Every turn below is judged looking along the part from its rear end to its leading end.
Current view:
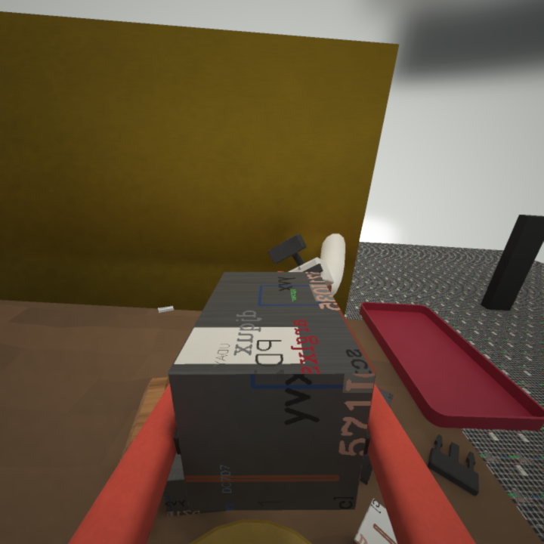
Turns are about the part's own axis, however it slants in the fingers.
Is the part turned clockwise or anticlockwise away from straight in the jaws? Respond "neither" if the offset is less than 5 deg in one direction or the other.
neither
